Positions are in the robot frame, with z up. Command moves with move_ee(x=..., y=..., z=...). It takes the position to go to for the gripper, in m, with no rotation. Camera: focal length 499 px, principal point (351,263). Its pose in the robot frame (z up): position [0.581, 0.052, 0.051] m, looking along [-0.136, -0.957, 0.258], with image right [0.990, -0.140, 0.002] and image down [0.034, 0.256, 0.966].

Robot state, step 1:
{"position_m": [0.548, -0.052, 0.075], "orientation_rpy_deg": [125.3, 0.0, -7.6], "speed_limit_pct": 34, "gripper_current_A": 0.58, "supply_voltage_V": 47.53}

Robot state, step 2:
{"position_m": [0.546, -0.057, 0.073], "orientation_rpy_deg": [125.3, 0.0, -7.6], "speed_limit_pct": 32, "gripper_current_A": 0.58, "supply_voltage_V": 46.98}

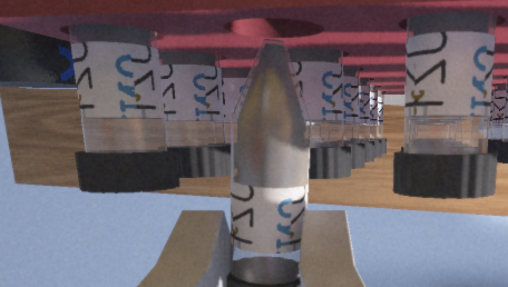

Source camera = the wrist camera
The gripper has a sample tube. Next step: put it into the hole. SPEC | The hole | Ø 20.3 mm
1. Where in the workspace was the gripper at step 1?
[0.548, -0.052, 0.075]

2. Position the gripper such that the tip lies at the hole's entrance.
move_ee(x=0.546, y=-0.057, z=0.071)

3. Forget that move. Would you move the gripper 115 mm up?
move_ee(x=0.546, y=-0.057, z=0.188)

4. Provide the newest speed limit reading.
32%
